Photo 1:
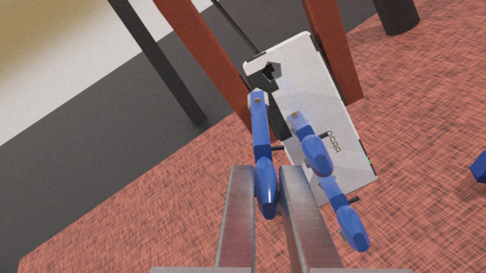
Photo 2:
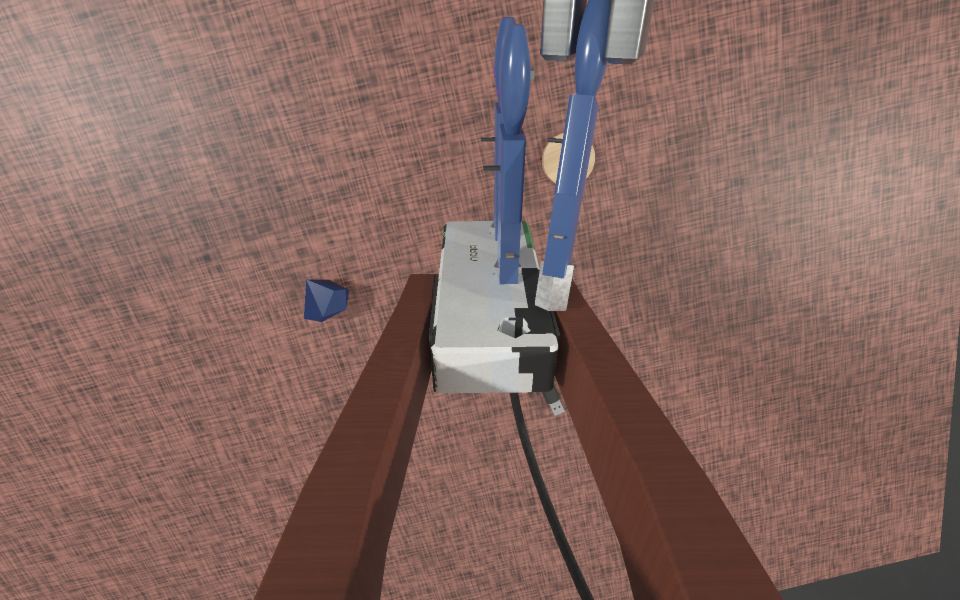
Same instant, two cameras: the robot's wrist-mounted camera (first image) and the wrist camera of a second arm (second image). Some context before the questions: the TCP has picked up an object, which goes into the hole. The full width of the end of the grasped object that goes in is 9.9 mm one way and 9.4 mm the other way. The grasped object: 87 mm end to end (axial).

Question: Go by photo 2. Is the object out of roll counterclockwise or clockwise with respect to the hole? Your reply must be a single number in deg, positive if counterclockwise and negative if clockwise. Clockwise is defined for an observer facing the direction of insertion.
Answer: -19

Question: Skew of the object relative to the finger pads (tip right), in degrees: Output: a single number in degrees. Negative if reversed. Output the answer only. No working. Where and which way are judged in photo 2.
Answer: 2

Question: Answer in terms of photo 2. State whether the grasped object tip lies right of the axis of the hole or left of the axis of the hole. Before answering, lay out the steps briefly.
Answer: Tip at (550,306), hole at (514,326)
Gap along the axis ≈ 1.5 mm
Pushed straight in, it lands at (550,310)
Its miss has a component of 35.0 px right
Scale that way ≈ 3.27 px/mm
Offset = 35.0 / 3.27 = 10.7 mm
=> right

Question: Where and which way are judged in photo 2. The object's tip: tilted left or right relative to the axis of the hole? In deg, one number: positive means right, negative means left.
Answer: -4

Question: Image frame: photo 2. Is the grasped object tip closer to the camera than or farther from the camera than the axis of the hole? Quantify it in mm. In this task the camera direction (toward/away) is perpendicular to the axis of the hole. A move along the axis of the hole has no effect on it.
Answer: 9.6 mm farther

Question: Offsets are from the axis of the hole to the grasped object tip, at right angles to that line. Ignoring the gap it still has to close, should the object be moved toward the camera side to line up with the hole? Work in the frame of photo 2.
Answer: Yes

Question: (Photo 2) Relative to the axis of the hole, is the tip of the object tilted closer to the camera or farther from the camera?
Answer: closer
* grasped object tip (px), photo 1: (257,96)
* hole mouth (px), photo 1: (272,71)
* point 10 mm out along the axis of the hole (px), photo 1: (273,72)
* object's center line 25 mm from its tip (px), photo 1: (260,120)
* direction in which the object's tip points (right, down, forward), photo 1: [-0.02, -0.51, 0.86]
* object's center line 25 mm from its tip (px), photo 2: (564,227)
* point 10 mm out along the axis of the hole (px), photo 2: (515,299)
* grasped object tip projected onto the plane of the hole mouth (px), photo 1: (257,96)
